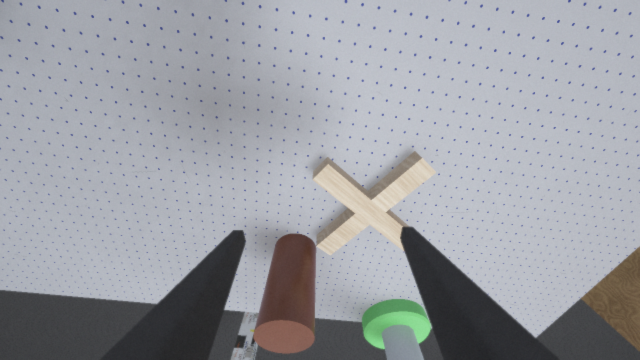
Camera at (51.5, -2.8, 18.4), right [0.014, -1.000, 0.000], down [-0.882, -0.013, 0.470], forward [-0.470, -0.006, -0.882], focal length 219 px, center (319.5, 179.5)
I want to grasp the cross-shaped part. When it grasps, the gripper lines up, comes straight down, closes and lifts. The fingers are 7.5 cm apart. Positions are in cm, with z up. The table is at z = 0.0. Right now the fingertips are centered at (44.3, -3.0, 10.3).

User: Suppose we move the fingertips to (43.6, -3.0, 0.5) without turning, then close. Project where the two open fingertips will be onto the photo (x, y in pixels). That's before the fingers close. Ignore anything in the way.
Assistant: (279, 164) and (363, 162)

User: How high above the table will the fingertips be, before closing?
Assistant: 0.5 cm

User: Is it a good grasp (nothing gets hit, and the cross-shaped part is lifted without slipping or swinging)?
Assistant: No
